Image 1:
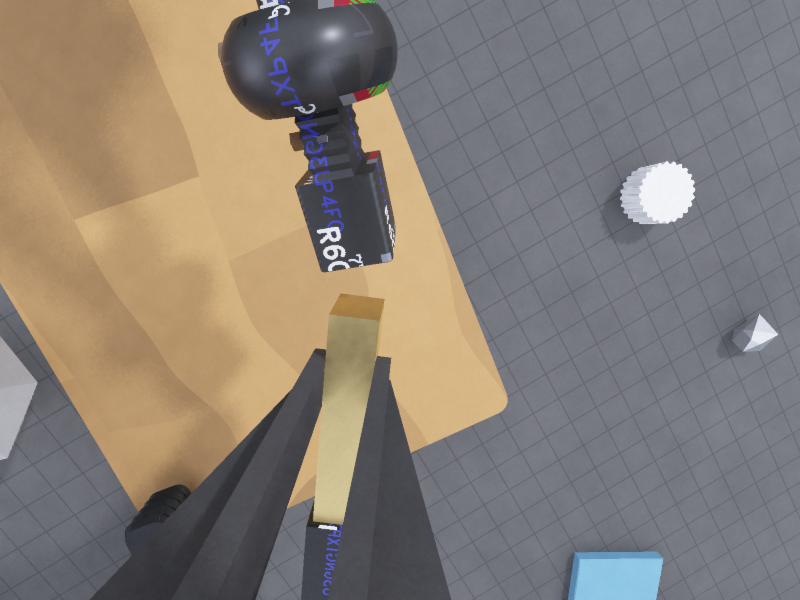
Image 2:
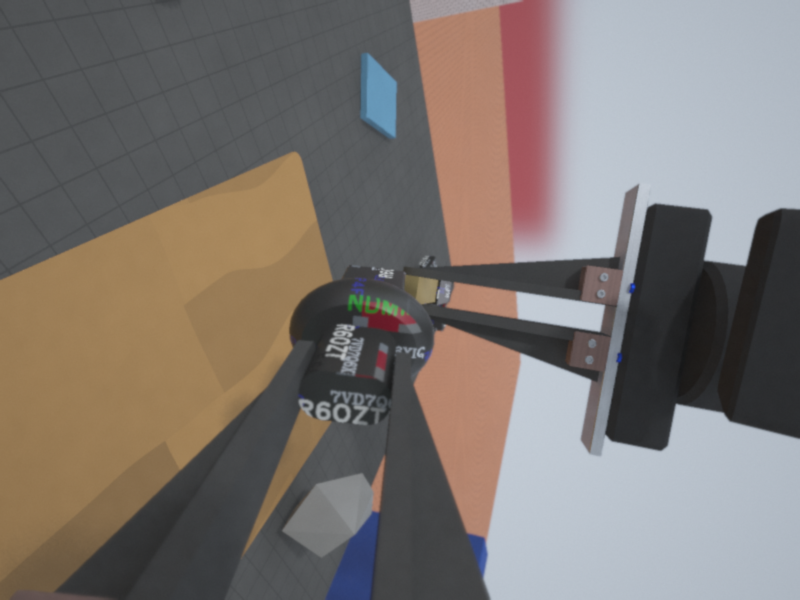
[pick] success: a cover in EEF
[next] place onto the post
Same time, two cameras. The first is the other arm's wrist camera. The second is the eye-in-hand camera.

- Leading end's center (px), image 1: (361, 248)
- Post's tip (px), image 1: (358, 306)
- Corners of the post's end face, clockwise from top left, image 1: (340, 293), (384, 298), (379, 320), (328, 314)
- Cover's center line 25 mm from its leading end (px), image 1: (340, 165)
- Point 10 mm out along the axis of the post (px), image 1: (362, 273)
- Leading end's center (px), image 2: (374, 289)
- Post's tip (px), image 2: (397, 288)
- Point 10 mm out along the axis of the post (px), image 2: (392, 288)
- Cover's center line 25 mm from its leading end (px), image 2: (369, 308)
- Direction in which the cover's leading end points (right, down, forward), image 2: [0.03, -0.36, 0.93]
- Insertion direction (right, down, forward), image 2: [0.20, -0.03, 0.98]
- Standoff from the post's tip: 15.9 mm
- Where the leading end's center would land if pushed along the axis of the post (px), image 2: (383, 289)
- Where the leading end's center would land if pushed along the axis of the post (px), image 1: (356, 298)
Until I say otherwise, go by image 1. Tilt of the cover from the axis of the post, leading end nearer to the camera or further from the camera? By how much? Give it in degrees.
11° further
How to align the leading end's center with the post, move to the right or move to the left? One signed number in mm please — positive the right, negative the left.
1.0
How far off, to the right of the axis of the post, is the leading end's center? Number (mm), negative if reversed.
-1.0
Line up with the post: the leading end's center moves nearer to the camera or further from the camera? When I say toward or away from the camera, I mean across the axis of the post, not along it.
Nearer
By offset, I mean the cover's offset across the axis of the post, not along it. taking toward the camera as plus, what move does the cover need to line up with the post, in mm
+7.0 mm
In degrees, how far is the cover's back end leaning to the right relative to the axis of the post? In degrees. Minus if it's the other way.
-18
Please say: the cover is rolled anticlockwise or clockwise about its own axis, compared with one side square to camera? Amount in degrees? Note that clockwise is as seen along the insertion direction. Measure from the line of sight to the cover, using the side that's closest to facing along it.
11° clockwise
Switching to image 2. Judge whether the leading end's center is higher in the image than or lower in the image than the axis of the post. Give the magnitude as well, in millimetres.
0.5 mm lower
